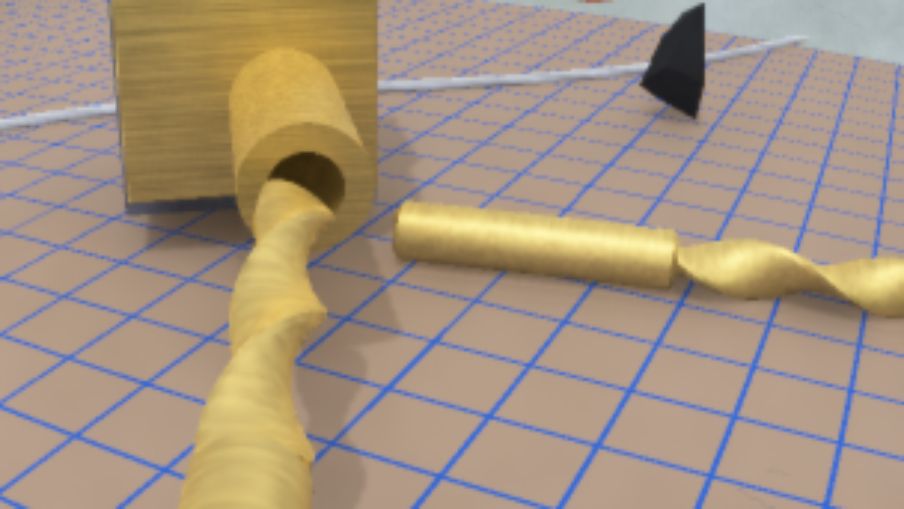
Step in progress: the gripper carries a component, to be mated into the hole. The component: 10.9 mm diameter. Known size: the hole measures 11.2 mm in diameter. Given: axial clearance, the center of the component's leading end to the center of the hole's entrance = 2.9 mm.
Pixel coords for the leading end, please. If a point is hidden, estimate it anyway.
[297, 204]
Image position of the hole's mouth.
[305, 189]
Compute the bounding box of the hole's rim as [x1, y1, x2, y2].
[265, 151, 344, 226]
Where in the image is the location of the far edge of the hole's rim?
[313, 225]
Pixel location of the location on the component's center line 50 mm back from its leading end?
[263, 400]
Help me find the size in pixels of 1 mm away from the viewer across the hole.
6.7
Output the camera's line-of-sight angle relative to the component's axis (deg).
22.1°
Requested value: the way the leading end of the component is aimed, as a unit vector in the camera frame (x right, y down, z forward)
[0.00, -0.47, 0.88]
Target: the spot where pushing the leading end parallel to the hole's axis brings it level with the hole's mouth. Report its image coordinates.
[295, 196]
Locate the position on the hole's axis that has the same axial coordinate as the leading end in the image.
[307, 196]
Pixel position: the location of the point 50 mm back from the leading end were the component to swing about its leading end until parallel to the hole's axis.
[340, 395]
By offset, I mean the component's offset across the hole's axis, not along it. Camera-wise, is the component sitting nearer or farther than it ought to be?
farther
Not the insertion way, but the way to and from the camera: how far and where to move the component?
1 mm closer to the camera
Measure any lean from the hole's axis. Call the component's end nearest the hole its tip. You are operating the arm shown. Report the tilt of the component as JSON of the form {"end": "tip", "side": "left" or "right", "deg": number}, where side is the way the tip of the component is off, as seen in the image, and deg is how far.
{"end": "tip", "side": "right", "deg": 8.3}
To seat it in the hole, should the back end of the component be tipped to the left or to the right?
right
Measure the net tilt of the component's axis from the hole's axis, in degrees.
8.4°
